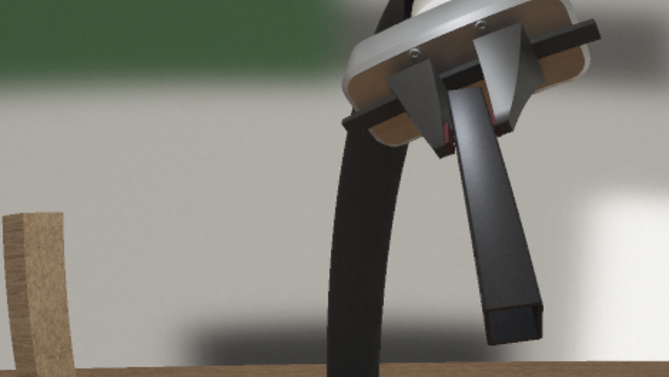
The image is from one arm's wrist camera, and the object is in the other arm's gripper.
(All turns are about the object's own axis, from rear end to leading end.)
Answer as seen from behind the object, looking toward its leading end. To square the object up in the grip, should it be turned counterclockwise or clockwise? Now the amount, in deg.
Clockwise, 18°
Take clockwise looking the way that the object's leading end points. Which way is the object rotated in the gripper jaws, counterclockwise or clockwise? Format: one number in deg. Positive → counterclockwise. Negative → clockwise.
18
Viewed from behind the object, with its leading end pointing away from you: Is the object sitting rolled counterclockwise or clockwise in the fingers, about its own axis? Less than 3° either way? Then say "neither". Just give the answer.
Counterclockwise
